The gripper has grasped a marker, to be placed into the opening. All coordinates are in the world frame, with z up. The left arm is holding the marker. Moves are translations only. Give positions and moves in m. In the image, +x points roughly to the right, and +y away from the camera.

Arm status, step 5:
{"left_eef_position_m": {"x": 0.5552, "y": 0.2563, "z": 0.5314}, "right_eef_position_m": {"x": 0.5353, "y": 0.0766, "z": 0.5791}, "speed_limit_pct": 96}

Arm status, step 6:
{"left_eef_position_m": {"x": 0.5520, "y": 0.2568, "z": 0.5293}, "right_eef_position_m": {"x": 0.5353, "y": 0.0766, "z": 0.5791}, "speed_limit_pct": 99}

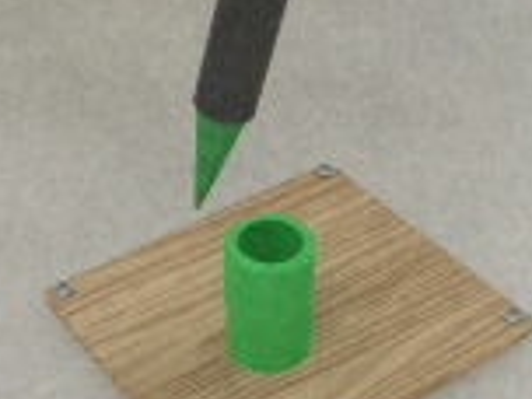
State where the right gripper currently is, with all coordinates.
{"x": 0.5353, "y": 0.0766, "z": 0.5791}
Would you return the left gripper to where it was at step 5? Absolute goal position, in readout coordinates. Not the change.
{"x": 0.5552, "y": 0.2563, "z": 0.5314}
